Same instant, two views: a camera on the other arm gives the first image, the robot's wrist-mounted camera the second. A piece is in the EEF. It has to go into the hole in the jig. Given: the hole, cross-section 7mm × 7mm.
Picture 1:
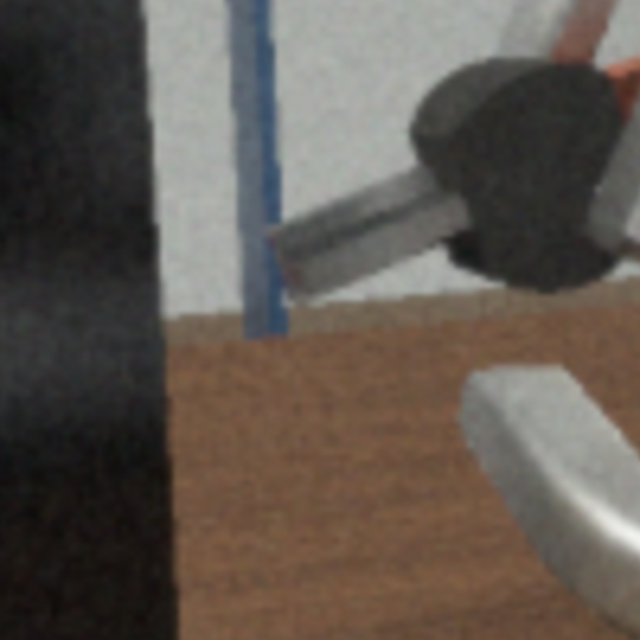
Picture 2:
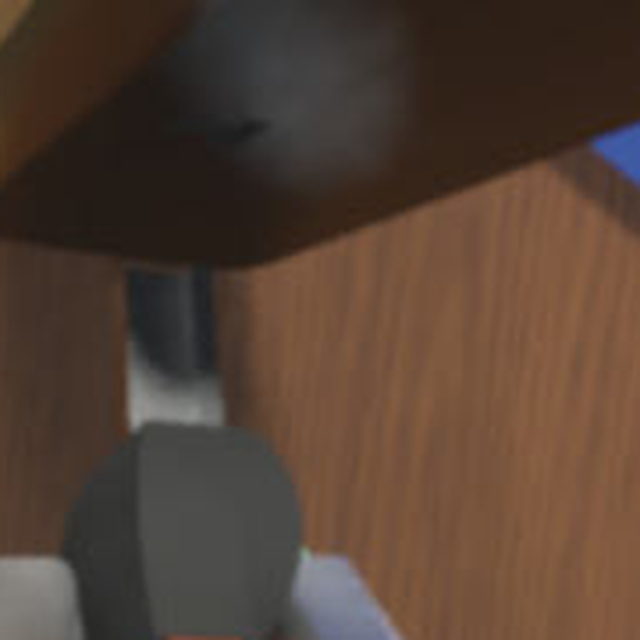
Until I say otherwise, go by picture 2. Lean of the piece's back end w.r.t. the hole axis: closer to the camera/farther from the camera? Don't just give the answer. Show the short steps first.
If it were straight, the piece would be seen about 78° from end-on
It's seen about 63° from end-on
Its back end leans 78 - 63 = 15° closer to the camera, so its tip points farther from the camera
Answer: Closer

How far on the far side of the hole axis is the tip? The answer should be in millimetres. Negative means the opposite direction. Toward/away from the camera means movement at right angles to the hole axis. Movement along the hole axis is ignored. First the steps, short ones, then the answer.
Picture 2: tip at (157, 279), hole at (213, 129)
Picture 1: tip at (290, 273), hole at (135, 247)
Let g be the gap along the axis, d the offset away from picture 2's camera, and s the offset to the right in picture 2
s ≈ -3.5 mm
In picture 2 it looks 11.8 mm out along the axis: 0.95 g + 0.31 d + 0.01 s = 11.8
In picture 1 it looks 3.1 mm across the axis (down is positive): 0.86 d - 0.52 s = 3.1
Solving: g = 12.0 mm, d = 1.5 mm
Answer: 1.5

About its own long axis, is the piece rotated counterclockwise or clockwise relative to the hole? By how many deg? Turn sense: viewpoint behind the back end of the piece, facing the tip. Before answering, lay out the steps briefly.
Across its tip, its midline runs from (117, 274) to (195, 284)
Matched to the hole, that would run from (118, 274) to (195, 284)
So it's rolled about 1° counterclockwise
Answer: 1° counterclockwise

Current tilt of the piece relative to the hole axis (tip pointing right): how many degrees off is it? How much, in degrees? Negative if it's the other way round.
-7
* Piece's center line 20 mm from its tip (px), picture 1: (503, 181)
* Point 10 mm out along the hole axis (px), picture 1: (256, 237)
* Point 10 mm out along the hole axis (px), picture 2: (203, 254)
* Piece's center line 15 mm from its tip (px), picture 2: (166, 455)
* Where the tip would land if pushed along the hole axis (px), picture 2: (168, 132)
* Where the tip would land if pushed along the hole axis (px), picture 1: (144, 286)

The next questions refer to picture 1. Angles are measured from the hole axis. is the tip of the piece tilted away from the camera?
yes

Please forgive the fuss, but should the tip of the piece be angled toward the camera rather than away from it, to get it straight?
Yes
